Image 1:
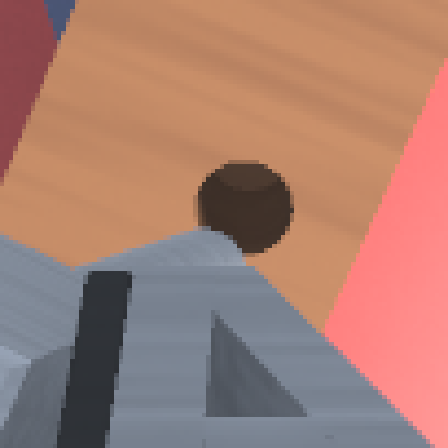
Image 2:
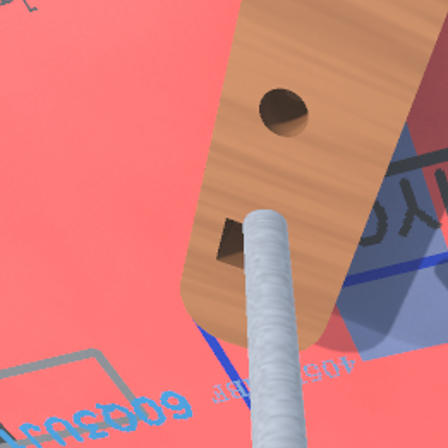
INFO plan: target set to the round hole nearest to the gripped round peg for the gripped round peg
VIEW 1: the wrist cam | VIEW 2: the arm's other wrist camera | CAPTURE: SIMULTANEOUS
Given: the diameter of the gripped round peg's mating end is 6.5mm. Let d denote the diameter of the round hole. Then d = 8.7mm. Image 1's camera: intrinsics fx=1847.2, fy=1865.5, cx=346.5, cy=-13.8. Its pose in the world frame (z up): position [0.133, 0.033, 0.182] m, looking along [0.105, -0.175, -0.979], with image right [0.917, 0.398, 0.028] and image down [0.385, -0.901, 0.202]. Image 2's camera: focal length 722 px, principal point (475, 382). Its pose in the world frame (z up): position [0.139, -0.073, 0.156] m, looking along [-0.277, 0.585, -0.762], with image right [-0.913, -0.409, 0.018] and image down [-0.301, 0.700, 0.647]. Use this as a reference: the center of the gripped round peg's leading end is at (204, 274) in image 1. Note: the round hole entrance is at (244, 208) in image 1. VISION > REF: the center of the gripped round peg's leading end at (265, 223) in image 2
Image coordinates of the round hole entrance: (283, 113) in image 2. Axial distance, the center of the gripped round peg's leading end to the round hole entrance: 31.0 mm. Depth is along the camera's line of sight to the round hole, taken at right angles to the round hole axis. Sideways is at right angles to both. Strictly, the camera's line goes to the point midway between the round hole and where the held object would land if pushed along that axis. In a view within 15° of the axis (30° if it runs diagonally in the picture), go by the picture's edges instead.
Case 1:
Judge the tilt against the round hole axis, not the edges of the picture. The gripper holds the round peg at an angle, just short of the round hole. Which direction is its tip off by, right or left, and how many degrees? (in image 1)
Right, 13 degrees

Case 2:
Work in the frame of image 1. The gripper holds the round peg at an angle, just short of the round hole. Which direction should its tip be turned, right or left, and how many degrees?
Left, 13 degrees

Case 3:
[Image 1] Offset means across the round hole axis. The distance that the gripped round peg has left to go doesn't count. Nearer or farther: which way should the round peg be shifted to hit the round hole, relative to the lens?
Farther

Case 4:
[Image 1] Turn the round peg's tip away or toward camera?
toward
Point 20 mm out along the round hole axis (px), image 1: (237, 291)
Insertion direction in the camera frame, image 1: [-0.03, -0.20, 0.98]
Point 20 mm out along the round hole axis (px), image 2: (260, 159)
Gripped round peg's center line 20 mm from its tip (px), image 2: (271, 323)
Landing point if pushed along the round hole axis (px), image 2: (299, 143)
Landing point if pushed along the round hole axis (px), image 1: (221, 148)
